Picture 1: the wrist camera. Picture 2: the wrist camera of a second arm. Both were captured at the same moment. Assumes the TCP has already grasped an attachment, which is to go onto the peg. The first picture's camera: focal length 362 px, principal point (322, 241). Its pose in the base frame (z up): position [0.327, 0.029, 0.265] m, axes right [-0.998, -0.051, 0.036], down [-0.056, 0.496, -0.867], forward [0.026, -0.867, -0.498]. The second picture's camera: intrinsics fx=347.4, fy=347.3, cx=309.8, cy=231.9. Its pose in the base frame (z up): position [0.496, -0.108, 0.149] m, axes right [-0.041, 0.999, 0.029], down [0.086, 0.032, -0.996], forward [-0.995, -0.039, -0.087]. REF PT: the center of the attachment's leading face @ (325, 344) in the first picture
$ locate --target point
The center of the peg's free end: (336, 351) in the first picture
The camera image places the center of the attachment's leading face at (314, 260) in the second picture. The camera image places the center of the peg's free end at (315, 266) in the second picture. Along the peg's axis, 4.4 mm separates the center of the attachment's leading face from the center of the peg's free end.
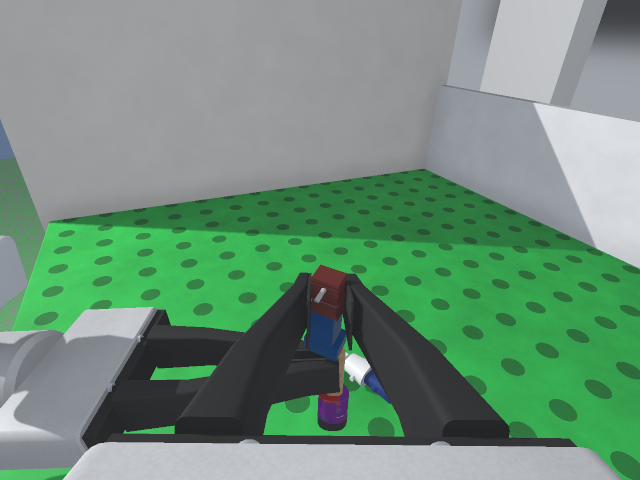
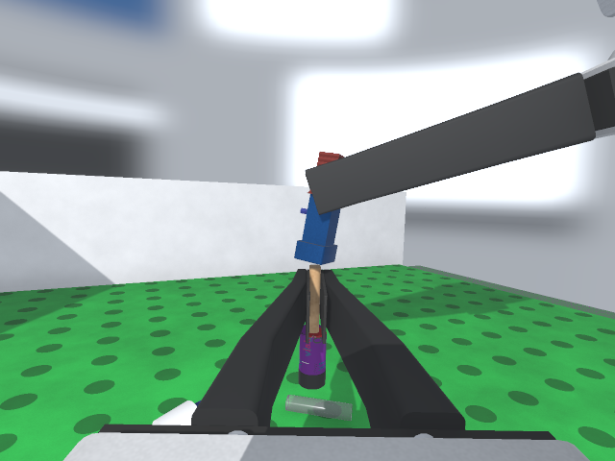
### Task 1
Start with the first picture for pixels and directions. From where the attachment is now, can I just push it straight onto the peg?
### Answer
Not yet. Swing the attachment's back end 9° away from the camera, pivoting on its leading end. Turn it 25° counterclockwise, as seen from its back end. Move the attachment 6.3 mm right. Then guide it straight on.
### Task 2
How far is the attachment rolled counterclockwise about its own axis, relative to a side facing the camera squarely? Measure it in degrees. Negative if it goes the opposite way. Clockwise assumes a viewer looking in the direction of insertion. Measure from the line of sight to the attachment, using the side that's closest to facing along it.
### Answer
-22
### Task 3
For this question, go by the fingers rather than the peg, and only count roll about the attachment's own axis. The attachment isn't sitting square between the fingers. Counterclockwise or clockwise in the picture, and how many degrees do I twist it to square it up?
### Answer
Counterclockwise, 25°
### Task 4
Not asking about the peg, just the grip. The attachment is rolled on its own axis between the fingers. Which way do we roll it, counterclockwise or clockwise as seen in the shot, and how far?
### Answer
Counterclockwise, 25°
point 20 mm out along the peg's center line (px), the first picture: (338, 323)
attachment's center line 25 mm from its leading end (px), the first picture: (326, 313)
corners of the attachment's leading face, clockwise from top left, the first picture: (315, 328), (346, 340), (336, 362), (303, 348)
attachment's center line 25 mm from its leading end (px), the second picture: (324, 209)
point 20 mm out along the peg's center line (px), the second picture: (316, 227)
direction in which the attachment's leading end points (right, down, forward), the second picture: [-0.18, 0.98, 0.09]
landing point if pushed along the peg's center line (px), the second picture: (314, 268)
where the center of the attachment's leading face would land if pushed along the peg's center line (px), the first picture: (324, 350)
